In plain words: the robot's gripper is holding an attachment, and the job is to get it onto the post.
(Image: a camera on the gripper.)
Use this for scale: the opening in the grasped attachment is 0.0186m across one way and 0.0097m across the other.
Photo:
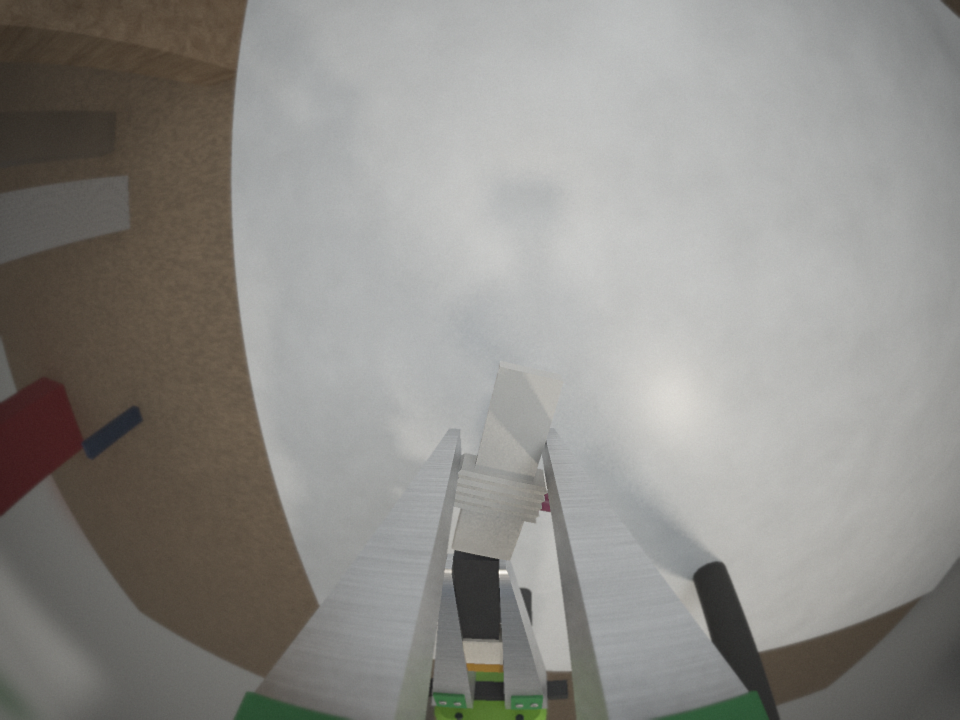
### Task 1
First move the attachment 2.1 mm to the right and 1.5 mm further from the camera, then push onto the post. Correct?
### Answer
Not yet. That move goes the wrong way. Tilt the attachment's rear end 14° to the left and 3° nearer to the camera, pivoting on its leading end. Shift the attachment 2.1 mm to the left and 1.5 mm further from the camera. Then guide it straight on.
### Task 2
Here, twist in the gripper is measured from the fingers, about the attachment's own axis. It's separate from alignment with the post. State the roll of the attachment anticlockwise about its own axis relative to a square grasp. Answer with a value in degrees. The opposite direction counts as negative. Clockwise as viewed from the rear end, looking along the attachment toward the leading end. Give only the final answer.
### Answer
-1
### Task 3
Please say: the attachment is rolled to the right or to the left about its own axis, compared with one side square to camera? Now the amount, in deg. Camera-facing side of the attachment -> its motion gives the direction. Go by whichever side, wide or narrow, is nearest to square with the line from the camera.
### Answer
right, 7°
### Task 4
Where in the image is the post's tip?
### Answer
[476, 552]
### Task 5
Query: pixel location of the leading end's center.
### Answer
[482, 544]
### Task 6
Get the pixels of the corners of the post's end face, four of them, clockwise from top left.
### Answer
[455, 544], [499, 545], [499, 560], [452, 559]
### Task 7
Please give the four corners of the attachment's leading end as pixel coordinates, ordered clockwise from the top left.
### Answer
[455, 528], [510, 539], [510, 561], [450, 549]
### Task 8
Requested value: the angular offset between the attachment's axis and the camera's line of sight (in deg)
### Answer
50°
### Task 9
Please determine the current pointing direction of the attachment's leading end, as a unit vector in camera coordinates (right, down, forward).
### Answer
[-0.22, 0.95, 0.23]
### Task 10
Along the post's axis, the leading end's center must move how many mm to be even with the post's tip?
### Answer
5.5 mm
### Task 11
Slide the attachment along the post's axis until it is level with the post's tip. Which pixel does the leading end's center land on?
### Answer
[482, 555]
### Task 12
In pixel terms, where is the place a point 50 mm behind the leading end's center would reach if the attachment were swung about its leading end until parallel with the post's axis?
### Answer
[478, 425]
